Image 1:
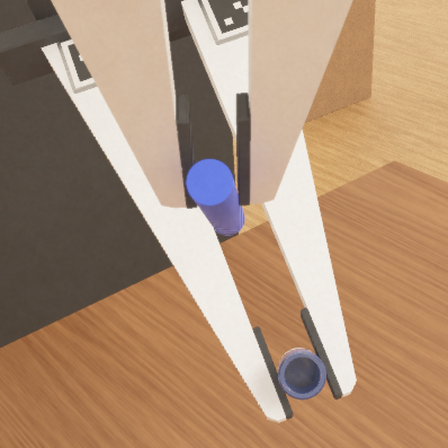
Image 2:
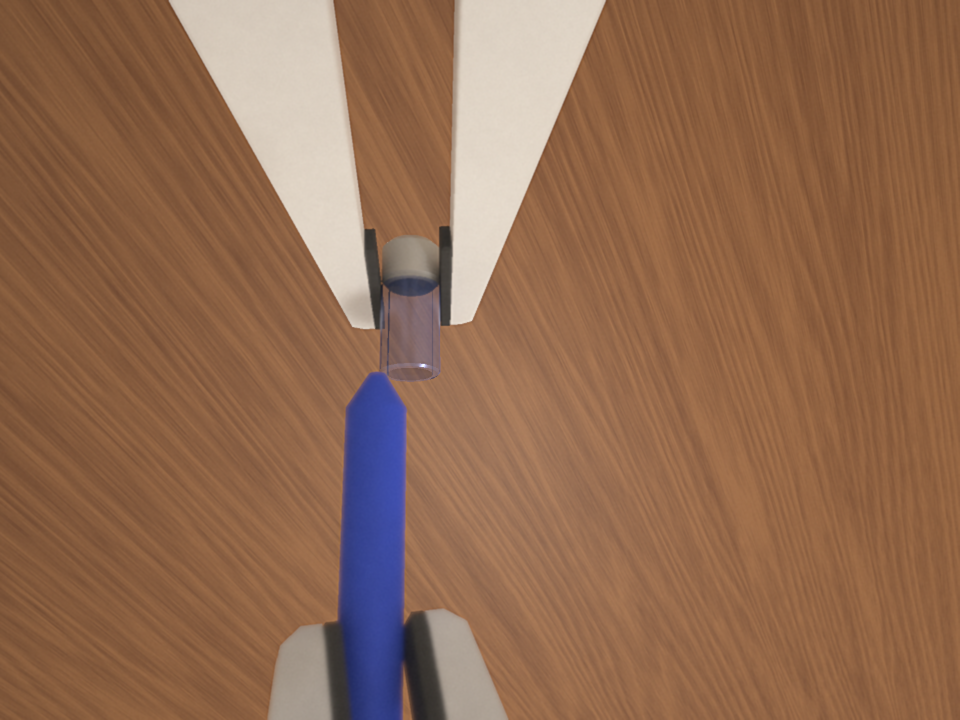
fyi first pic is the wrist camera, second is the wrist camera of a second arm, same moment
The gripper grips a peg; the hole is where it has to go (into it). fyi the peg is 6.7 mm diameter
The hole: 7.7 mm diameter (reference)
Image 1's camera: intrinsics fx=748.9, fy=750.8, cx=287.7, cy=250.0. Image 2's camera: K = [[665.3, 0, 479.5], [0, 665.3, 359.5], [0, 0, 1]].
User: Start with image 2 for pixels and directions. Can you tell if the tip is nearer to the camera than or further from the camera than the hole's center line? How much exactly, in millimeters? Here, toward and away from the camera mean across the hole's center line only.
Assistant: Nearer, 34 mm

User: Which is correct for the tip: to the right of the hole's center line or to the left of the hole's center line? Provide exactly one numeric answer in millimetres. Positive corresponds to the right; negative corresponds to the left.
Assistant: -4

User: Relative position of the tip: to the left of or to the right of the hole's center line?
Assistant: Left

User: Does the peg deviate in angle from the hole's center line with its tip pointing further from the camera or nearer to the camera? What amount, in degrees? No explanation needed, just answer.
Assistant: Nearer, 0.6°
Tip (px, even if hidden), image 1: (229, 221)
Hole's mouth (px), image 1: (302, 375)
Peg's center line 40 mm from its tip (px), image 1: (212, 186)
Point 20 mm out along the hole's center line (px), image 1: (305, 382)
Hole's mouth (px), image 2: (409, 374)
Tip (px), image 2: (377, 374)
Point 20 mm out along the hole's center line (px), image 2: (408, 494)
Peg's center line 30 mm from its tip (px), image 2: (369, 660)
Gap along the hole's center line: 10 mm
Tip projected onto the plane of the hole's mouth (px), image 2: (379, 293)
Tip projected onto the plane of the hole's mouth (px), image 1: (232, 227)
